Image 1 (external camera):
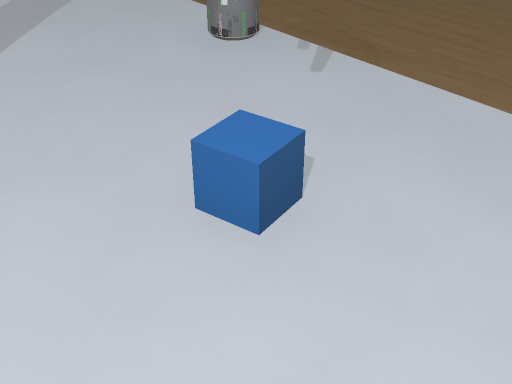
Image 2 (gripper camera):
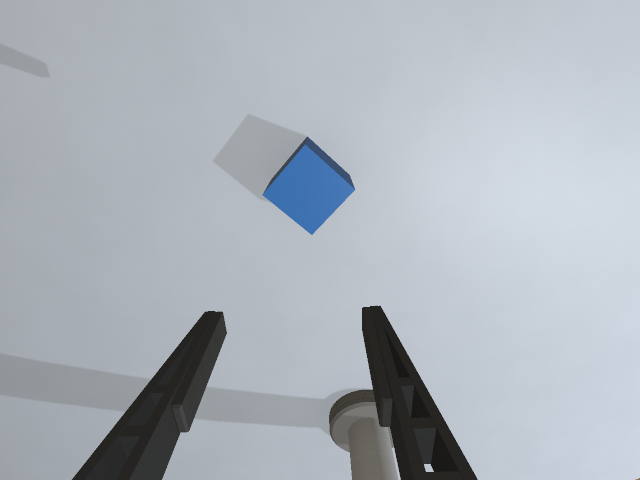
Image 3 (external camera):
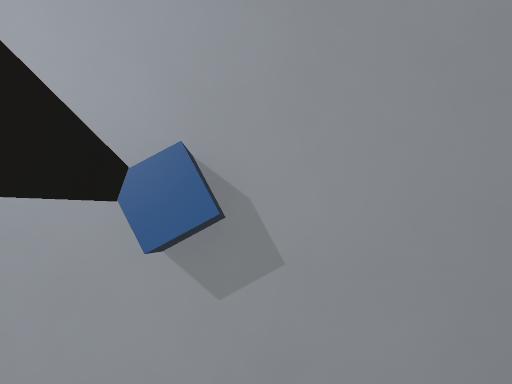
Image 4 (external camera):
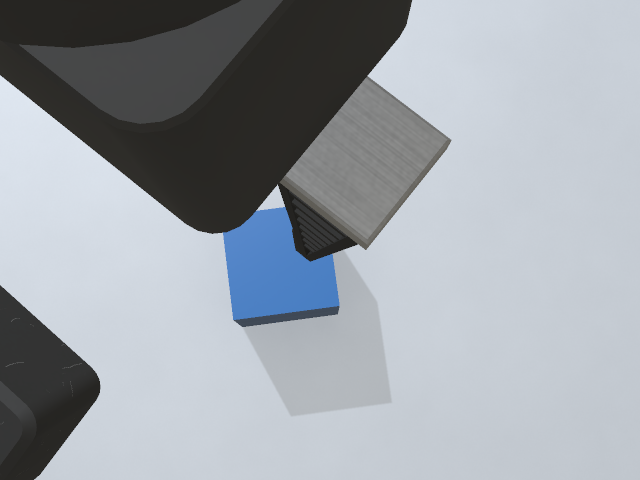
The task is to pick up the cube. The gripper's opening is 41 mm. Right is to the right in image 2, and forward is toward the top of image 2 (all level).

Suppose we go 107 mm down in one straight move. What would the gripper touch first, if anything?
Nothing
